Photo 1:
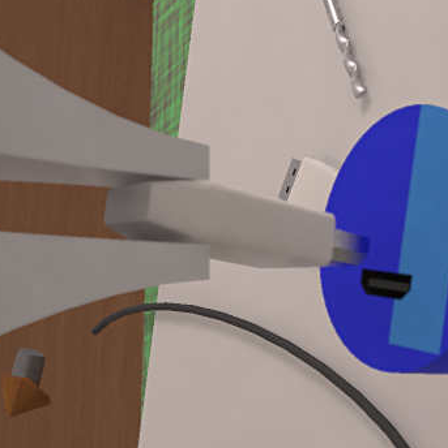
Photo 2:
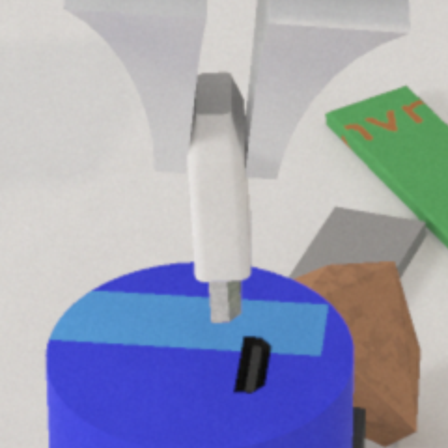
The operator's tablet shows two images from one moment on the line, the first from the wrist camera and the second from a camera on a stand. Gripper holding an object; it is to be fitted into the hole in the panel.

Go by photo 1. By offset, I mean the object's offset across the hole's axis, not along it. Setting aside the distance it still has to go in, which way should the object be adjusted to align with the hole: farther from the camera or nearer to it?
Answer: Farther

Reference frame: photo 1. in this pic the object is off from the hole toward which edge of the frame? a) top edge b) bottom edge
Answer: a

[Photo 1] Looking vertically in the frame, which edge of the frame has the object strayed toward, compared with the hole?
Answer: The top edge

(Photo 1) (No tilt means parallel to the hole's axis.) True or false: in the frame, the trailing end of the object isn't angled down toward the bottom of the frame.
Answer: True

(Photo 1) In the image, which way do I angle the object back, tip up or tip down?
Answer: Tip up

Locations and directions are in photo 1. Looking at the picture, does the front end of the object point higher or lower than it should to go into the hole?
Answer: lower

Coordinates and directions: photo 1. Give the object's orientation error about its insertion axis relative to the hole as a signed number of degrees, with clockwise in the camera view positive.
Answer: -6°

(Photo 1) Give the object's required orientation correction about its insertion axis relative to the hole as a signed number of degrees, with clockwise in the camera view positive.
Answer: 6°

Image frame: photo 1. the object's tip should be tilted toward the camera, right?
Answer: yes

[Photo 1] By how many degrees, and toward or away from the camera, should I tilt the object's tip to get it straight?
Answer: 3 degrees, toward the camera.

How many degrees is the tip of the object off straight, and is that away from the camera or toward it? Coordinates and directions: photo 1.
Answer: 3°, away from the camera
